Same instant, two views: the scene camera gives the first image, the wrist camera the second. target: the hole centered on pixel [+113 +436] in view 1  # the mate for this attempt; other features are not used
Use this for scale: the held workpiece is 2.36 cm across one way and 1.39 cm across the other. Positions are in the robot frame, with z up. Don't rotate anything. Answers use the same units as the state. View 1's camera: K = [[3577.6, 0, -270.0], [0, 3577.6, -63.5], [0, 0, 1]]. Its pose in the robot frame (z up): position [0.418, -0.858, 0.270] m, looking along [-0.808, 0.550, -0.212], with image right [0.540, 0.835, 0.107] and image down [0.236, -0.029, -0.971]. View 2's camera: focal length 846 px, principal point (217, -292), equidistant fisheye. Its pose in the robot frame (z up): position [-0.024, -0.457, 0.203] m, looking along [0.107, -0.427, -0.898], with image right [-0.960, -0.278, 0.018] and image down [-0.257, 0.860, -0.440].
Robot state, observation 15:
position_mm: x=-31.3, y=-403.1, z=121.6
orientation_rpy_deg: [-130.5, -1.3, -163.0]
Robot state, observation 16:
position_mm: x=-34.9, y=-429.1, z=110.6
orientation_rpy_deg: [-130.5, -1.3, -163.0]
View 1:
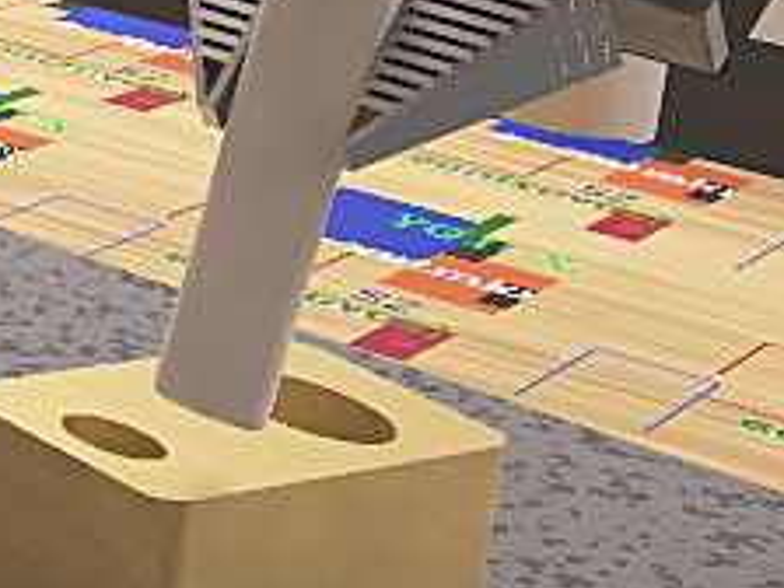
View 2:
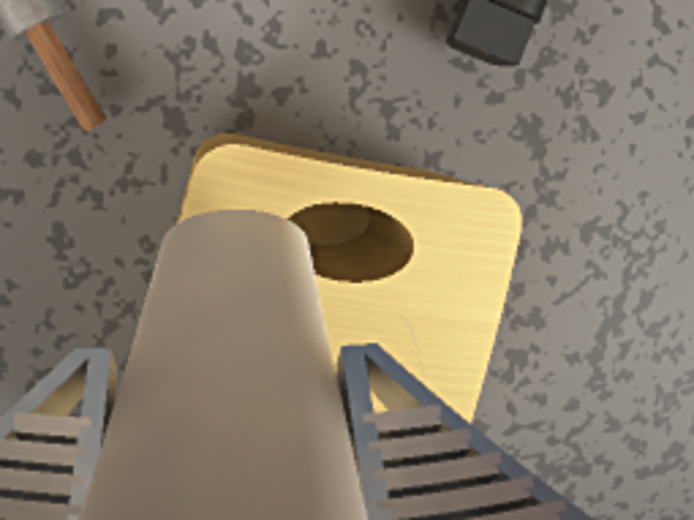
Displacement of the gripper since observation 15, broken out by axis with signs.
x=-3.6, y=-26.0, z=-11.0
